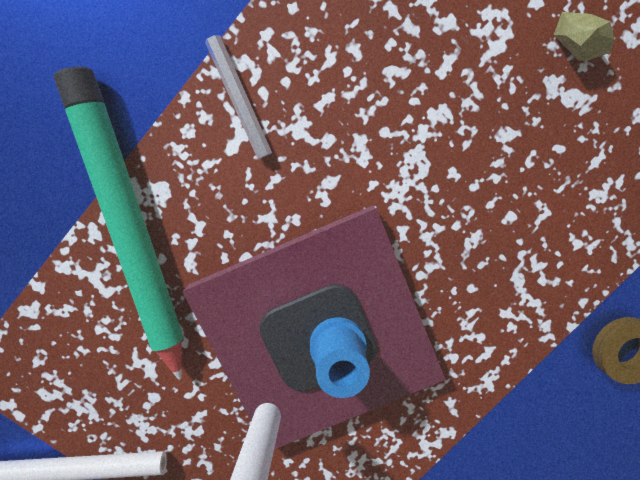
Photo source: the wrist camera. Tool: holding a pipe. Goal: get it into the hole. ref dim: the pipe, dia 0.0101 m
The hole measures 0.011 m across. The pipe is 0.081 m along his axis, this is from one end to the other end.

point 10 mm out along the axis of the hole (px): (345, 388)
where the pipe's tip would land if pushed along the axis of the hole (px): (268, 411)
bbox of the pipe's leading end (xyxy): [254, 403, 280, 429]
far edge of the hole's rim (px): (342, 386)

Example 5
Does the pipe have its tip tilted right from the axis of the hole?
yes
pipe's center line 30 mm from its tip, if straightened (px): (259, 475)

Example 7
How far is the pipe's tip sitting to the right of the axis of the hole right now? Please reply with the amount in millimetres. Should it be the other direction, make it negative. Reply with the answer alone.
-28.7

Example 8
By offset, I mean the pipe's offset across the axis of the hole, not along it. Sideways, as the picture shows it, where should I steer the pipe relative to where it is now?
Further right

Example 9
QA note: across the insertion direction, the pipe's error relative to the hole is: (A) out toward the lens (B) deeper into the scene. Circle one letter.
B
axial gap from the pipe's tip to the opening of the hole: 3.0 mm
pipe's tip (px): (267, 416)
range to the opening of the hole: 17.0 cm
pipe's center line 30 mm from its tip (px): (255, 459)
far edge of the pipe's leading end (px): (267, 429)
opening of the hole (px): (343, 373)
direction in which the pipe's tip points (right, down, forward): [0.00, -0.03, 1.00]

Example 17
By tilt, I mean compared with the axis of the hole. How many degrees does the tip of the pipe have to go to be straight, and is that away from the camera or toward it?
10°, toward the camera
